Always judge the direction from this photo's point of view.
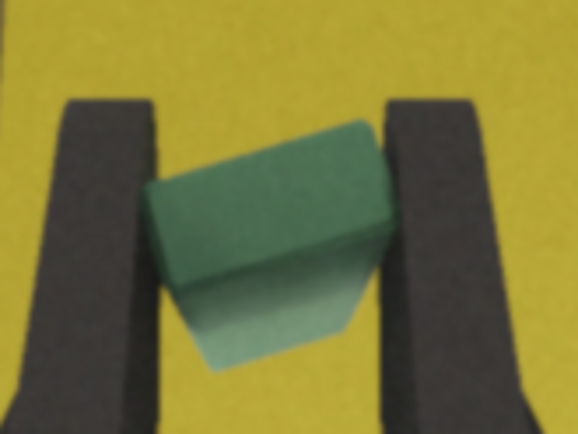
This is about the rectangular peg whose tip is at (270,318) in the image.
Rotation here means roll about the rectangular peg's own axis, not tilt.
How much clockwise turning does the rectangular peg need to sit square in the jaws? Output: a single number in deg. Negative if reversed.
17

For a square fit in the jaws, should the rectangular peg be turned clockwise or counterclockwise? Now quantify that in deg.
clockwise, 17°
